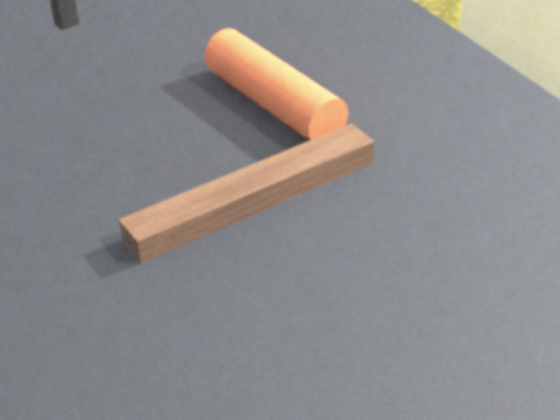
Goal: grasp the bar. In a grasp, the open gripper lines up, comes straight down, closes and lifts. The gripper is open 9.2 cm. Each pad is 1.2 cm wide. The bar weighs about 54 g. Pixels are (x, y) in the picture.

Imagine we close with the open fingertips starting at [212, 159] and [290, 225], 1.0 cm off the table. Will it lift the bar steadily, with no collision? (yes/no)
yes
